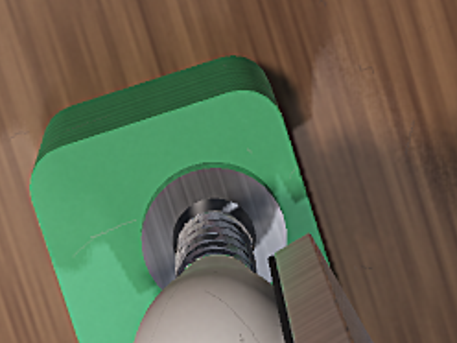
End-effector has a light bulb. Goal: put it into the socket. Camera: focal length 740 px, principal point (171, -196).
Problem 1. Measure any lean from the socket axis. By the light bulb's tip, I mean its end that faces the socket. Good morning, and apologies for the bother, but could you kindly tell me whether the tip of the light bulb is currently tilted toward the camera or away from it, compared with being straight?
Away
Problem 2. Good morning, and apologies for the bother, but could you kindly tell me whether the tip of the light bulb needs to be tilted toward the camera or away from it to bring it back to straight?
Toward
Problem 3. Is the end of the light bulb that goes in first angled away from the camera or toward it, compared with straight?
away
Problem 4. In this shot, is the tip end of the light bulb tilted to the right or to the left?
It's tilted to the right.
